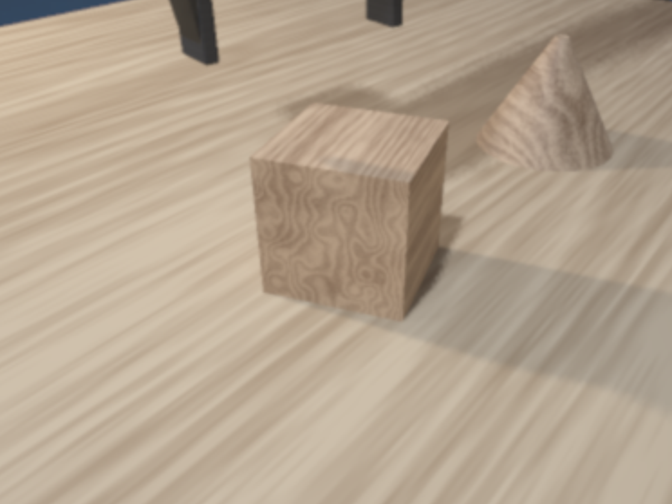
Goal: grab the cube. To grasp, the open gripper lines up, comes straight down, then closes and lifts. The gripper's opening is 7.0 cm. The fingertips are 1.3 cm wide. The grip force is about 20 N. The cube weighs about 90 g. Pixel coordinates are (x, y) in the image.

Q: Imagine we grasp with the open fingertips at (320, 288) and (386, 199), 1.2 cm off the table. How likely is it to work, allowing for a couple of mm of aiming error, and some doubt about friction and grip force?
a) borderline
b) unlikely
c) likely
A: c
